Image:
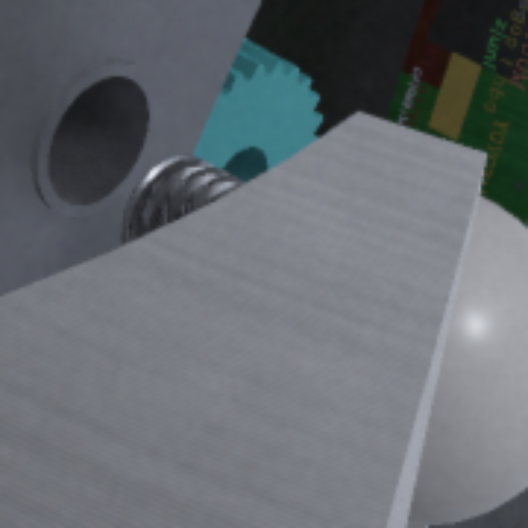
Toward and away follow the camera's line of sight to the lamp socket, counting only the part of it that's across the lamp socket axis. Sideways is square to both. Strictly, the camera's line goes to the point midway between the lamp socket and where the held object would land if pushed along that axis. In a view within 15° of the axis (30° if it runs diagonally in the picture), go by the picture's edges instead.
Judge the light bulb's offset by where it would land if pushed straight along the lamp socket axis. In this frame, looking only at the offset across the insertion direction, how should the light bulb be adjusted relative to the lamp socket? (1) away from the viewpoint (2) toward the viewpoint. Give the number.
2
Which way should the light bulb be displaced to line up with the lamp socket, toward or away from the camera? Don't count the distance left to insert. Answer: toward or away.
toward
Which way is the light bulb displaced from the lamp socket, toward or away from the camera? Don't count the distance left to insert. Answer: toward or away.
away
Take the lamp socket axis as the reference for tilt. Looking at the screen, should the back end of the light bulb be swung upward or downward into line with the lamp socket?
downward
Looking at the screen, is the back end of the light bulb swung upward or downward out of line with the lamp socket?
upward
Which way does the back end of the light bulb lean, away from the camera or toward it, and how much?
Toward the camera, 6 degrees.
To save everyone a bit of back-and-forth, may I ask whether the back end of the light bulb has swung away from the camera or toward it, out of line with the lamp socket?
Toward
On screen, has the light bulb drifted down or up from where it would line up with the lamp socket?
Down
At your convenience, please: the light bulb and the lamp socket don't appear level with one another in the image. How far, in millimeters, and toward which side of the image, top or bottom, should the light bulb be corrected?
Toward the top, 3 mm
